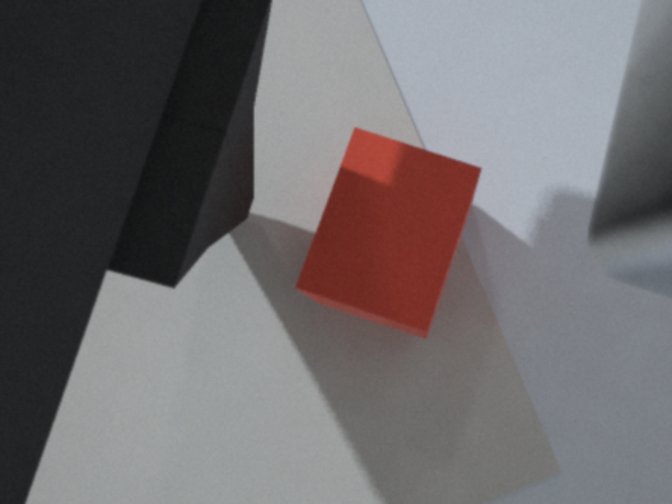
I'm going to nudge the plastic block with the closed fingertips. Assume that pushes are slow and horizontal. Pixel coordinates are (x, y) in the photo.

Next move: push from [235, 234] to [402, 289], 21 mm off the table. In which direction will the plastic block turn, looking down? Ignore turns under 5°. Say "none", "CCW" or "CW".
CCW
